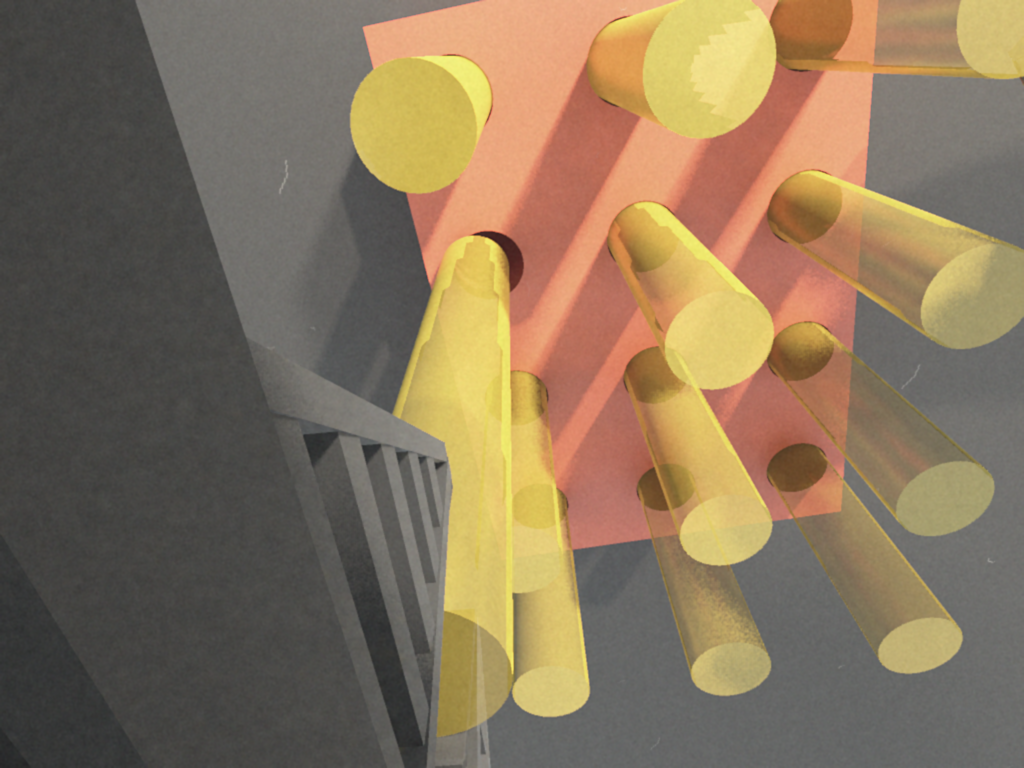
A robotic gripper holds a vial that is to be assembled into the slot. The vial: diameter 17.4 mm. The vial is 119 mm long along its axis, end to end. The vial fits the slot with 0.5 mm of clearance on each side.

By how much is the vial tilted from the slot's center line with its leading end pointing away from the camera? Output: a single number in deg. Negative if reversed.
0

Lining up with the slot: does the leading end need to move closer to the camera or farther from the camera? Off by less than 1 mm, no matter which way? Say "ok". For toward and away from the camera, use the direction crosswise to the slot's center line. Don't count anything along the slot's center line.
ok

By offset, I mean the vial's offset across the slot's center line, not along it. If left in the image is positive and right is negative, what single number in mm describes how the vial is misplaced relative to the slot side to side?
+3.3 mm

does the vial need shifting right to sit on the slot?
yes

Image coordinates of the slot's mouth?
x=488, y=265

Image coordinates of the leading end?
x=475, y=268

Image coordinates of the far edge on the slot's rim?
x=483, y=298

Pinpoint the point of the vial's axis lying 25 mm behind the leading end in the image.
x=470, y=302

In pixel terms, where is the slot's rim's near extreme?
x=493, y=230

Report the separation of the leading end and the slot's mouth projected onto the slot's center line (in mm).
2.3

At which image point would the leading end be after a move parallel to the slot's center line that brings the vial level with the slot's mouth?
x=475, y=265

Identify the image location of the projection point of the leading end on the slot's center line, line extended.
x=488, y=268

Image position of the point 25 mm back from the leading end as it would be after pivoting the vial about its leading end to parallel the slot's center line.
x=469, y=302

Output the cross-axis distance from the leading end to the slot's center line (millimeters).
3.4
